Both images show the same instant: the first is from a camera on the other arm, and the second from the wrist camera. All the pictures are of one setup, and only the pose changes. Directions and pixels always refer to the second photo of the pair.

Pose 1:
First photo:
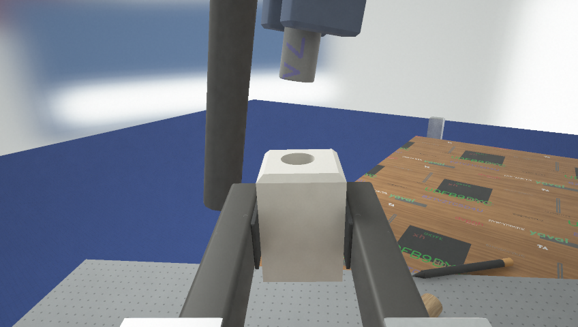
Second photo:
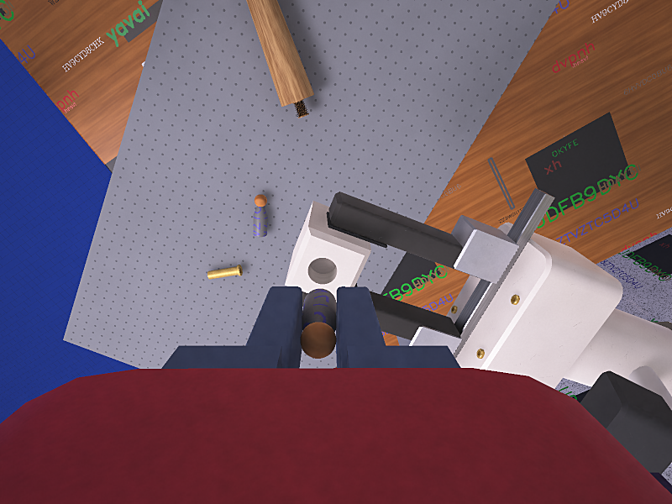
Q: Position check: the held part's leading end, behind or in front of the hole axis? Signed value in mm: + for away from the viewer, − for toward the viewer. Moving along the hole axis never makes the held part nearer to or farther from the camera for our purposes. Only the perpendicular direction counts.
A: 0
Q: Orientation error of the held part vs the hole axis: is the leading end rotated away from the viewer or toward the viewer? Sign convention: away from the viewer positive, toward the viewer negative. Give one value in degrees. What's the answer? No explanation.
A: 9
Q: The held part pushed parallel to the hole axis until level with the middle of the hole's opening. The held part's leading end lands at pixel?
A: (322, 271)

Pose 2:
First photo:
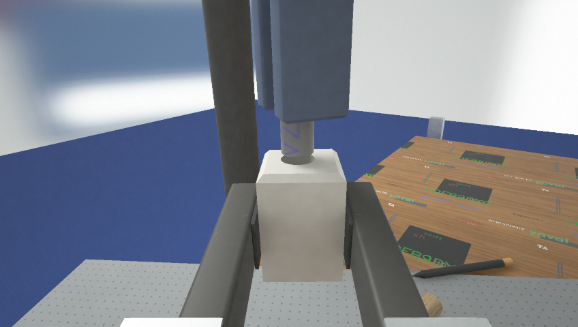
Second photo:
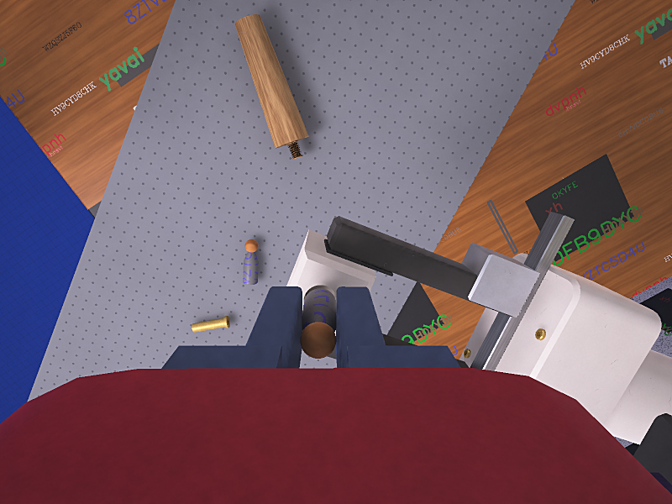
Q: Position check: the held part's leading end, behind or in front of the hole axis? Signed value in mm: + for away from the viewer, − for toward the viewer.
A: 0
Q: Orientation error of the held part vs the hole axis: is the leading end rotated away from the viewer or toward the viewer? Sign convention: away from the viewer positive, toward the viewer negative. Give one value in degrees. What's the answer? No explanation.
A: 0
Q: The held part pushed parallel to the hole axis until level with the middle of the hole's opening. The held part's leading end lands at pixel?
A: (320, 301)

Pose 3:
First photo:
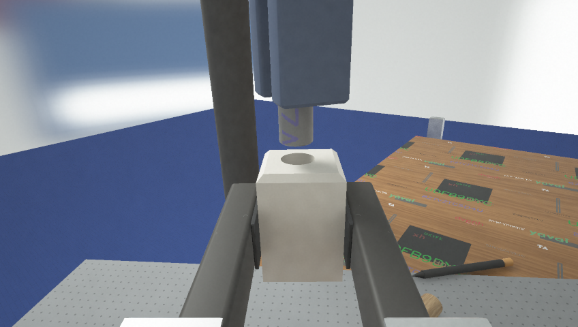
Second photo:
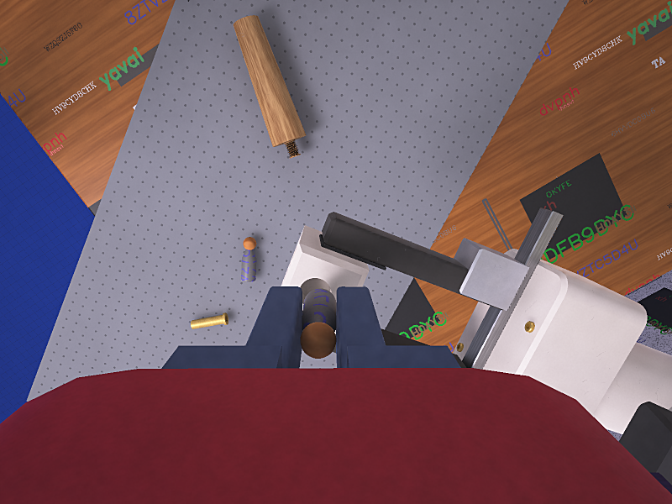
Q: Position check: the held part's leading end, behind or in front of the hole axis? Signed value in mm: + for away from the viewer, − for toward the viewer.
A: 1
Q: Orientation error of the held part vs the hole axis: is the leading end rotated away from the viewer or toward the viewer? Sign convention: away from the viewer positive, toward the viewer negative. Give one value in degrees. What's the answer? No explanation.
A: 0
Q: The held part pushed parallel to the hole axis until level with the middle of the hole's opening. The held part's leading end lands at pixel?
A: (320, 296)
